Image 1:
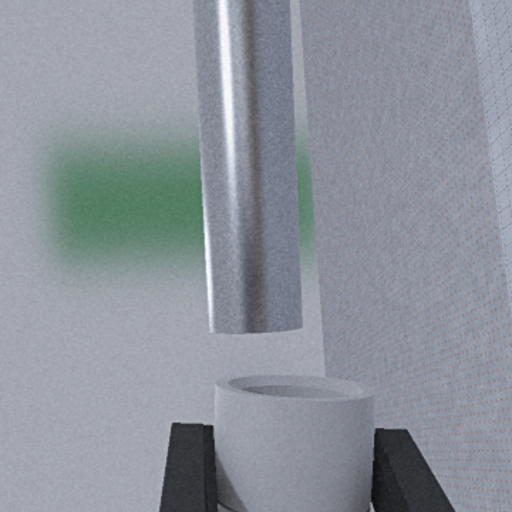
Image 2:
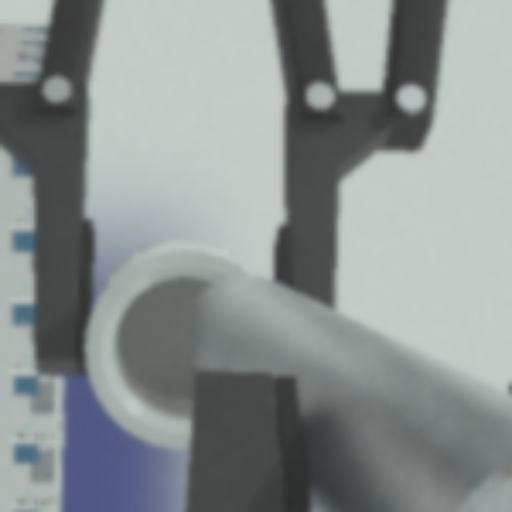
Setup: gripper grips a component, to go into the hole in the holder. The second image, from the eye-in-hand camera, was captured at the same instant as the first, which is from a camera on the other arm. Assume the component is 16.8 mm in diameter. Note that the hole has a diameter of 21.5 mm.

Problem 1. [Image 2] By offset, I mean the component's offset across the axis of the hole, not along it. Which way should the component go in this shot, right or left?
It should go left.
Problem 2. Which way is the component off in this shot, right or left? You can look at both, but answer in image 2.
It's off to the right.
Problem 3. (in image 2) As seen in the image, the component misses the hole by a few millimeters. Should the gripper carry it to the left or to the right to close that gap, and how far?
To the left, 8.2 mm
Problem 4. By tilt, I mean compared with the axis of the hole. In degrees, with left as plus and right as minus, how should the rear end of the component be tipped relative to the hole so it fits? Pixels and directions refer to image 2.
+5°
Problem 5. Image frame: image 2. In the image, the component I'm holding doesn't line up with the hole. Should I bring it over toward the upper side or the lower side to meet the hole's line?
lower
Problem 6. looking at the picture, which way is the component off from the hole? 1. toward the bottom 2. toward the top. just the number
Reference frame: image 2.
2
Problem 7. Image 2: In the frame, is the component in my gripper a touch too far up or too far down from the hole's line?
up
